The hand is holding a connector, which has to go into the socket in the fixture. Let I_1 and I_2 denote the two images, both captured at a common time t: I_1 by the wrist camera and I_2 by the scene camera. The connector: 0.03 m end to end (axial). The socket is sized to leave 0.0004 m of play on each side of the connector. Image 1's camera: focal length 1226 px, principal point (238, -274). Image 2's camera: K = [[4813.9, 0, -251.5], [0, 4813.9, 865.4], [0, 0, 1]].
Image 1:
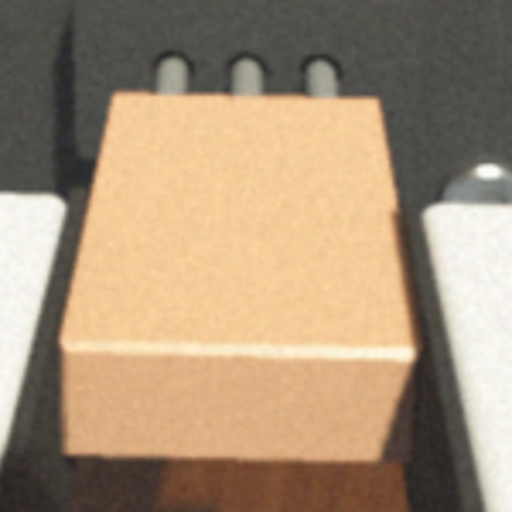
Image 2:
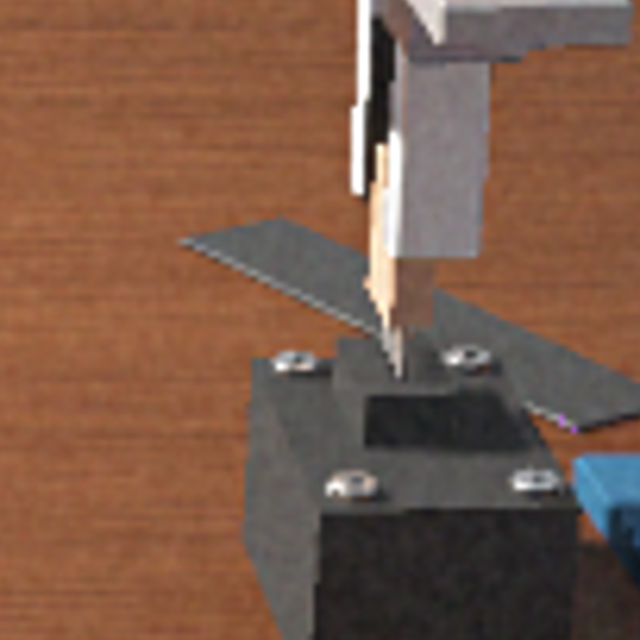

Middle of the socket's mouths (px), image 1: (246, 74)
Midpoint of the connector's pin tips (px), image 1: (246, 73)
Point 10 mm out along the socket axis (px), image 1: (244, 156)
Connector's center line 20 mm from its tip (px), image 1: (242, 262)
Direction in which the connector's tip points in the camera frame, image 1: [0.02, -0.23, 0.97]
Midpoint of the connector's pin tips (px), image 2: (395, 363)
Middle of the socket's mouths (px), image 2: (396, 364)
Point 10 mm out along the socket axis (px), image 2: (401, 297)
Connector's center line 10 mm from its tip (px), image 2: (400, 296)
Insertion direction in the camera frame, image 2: [0.00, 0.89, 0.45]
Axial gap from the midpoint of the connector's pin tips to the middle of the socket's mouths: 0.0 cm
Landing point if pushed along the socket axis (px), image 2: (395, 364)
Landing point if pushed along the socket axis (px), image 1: (246, 72)
